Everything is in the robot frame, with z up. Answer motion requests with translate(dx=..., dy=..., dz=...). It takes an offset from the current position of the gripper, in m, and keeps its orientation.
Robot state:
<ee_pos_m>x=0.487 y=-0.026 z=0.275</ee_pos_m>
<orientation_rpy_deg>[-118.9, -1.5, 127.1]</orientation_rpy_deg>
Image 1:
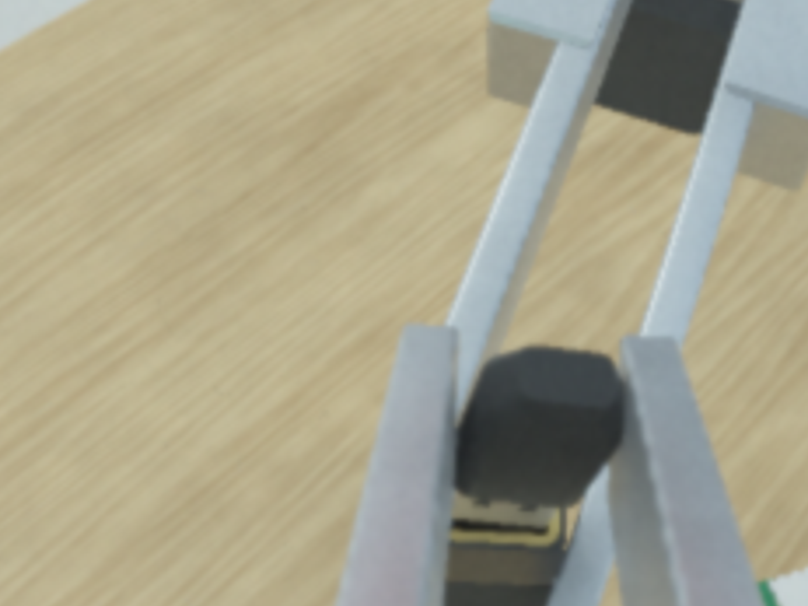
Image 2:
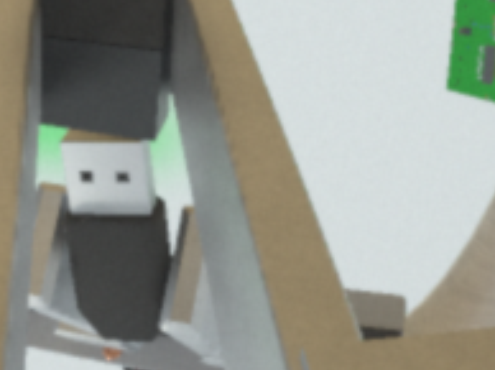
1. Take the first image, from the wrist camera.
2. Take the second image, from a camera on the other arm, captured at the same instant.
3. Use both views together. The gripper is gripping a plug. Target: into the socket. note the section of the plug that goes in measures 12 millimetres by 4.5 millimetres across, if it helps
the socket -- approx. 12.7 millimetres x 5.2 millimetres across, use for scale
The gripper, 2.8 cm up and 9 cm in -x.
translate(dx=-0.090, dy=0.000, dz=0.028)
